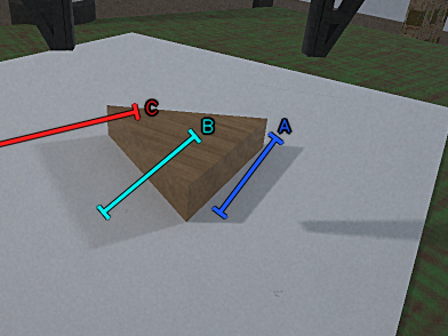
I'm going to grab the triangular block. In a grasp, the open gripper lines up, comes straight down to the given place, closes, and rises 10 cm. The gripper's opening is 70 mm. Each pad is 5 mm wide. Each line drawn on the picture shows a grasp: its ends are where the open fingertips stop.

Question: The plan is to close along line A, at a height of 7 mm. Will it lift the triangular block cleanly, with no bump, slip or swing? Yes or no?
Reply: No
